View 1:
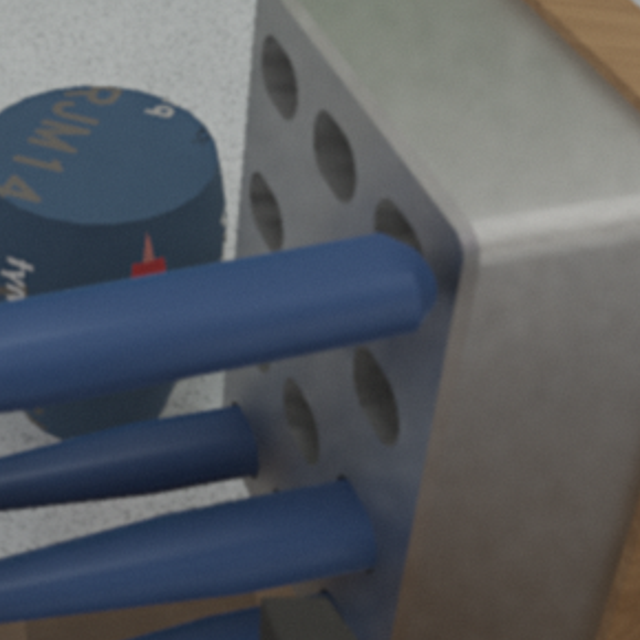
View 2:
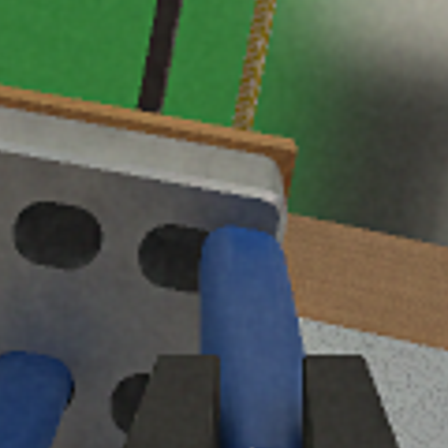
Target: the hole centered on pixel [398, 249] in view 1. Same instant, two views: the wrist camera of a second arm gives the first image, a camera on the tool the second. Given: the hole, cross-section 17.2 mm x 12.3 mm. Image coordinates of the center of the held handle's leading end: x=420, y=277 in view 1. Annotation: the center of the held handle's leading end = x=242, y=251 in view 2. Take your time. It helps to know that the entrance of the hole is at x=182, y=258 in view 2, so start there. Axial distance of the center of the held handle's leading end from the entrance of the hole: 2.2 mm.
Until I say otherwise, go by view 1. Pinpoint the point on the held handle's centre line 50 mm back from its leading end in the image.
x=69, y=345

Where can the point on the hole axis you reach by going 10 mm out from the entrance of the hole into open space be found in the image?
x=334, y=260

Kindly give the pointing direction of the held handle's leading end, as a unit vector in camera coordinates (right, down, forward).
[0.97, -0.15, 0.20]

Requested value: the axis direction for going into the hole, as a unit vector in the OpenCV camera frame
[0.97, -0.13, 0.19]

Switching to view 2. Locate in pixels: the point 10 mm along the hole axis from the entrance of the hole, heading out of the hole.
x=180, y=273

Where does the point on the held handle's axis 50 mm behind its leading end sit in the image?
x=250, y=341

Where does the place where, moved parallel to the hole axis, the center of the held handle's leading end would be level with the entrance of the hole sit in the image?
x=242, y=248

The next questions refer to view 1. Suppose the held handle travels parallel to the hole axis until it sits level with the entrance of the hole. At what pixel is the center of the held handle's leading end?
x=435, y=275

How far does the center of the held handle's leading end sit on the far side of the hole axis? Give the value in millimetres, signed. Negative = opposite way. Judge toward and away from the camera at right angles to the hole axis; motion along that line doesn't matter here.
-10.7

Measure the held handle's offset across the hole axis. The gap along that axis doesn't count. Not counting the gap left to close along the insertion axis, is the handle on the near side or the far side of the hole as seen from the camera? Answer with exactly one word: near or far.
near

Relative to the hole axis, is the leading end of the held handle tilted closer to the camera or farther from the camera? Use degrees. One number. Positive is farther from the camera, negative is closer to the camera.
+1

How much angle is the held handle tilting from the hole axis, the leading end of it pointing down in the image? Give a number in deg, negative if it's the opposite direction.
-1

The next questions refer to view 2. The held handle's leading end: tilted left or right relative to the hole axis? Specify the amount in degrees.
left, 1°
